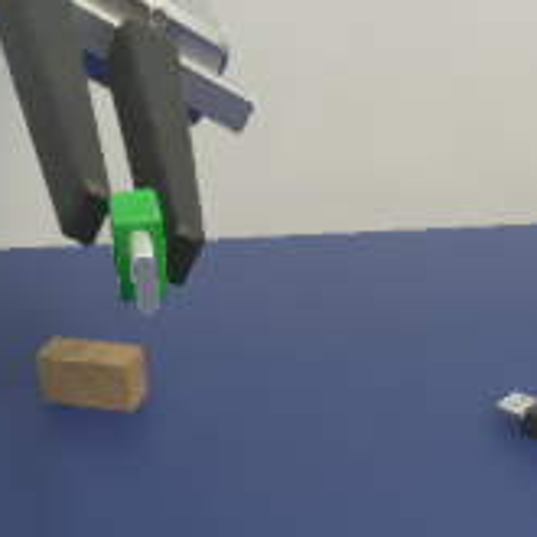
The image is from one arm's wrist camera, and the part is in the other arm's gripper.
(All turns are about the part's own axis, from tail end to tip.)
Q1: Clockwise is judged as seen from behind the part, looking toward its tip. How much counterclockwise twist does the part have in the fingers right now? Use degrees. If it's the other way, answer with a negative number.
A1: -30.9
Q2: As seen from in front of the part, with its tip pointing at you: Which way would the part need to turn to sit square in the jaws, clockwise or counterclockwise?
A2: Clockwise
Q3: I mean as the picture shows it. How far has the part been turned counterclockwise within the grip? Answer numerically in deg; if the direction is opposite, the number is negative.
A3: 30.9
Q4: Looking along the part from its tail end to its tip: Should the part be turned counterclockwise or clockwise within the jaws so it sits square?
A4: Counterclockwise
